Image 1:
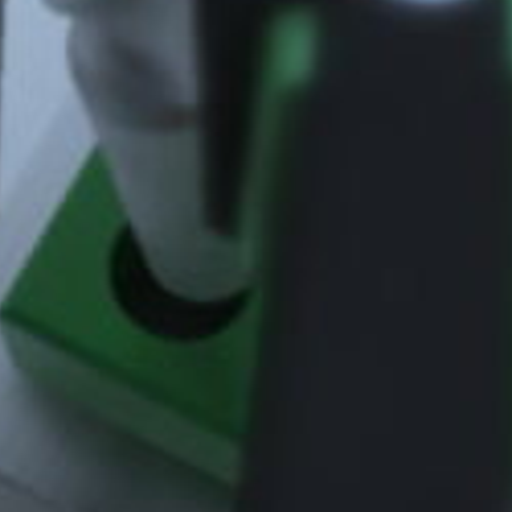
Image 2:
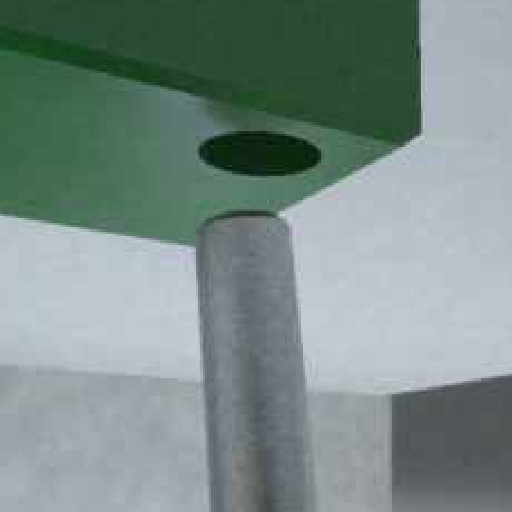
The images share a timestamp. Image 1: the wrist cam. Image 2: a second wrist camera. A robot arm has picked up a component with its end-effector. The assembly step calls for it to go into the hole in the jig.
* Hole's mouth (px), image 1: [182, 268]
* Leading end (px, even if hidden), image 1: [206, 244]
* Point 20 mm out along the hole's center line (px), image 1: [193, 223]
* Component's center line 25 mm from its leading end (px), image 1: [190, 178]
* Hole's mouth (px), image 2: [259, 155]
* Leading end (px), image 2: [241, 222]
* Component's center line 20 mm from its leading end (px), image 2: [254, 382]
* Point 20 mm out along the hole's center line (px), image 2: [252, 308]
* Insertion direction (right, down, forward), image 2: [0.04, -0.95, 0.31]
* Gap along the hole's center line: 8.9 mm
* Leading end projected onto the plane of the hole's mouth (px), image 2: [245, 156]
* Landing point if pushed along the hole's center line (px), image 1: [200, 263]

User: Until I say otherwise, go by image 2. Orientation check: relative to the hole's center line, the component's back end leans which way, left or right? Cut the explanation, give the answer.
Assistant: Right

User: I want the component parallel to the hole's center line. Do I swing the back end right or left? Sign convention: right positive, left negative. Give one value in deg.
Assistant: -7

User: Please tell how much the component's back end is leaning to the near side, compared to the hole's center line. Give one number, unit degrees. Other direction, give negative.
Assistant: 1
